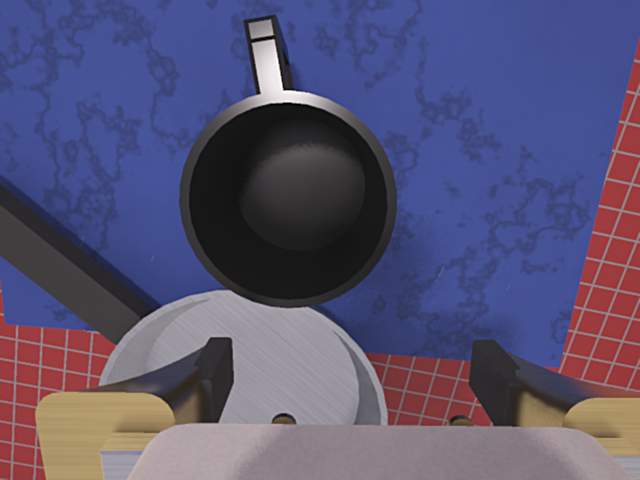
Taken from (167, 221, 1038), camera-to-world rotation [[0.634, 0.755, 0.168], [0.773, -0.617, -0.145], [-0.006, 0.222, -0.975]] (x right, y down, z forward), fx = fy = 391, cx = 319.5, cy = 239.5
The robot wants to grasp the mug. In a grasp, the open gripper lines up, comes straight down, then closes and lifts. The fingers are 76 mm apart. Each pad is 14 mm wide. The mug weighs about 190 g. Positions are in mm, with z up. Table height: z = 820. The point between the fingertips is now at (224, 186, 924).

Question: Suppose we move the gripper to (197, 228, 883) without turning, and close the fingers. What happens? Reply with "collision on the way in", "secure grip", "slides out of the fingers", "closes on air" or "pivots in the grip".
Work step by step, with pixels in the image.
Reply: Open fingertips: (288, 198) and (480, 200)
Their height above the table: 63 mm
Way in: clear.
The fingers overlap it by 16 mm from their tips.
Width at the pads: 4 mm
Once gripped, the pads press on it about 5° from head-on.
Weight: about 190 g
Center of mass: (294, 180), 38 mm horizontally from the middle of where it's gripped
The pads can hold that.
Answer: secure grip
